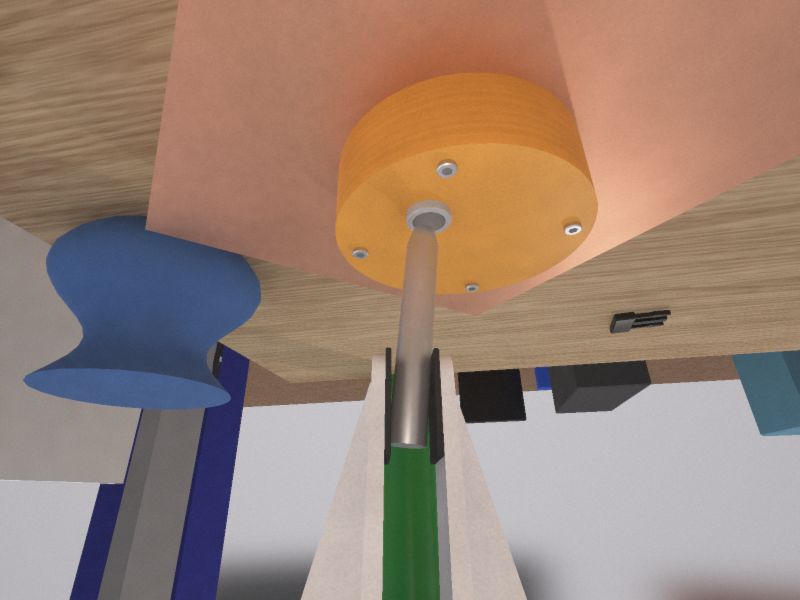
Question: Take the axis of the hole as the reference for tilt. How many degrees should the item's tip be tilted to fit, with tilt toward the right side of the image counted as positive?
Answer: -6°
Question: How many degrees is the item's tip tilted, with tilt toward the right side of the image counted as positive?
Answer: 6°
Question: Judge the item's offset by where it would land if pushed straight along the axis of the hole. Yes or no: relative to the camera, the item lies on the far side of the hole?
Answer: Yes
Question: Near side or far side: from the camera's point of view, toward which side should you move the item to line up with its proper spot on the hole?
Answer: Near side
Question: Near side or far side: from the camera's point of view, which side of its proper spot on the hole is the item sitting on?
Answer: Far side
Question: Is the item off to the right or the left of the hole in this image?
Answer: The left
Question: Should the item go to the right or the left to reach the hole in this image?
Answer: The right
